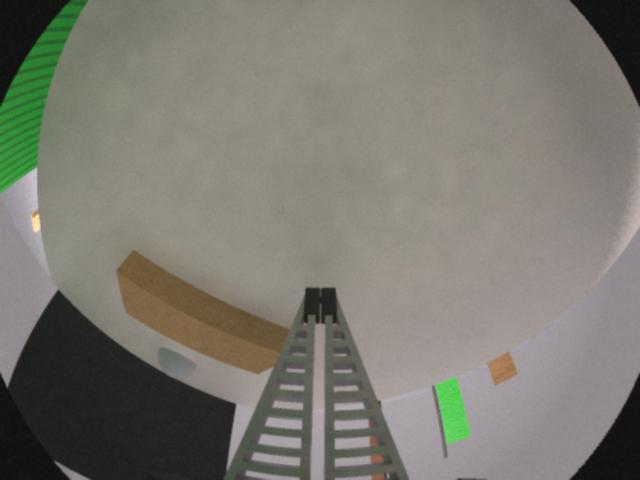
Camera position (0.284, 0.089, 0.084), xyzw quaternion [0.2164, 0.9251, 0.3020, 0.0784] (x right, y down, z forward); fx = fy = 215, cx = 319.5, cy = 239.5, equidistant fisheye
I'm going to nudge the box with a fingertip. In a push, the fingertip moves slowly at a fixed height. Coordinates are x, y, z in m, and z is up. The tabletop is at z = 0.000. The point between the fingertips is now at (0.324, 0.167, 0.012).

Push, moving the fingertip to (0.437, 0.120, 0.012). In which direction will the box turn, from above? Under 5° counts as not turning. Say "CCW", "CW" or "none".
CCW
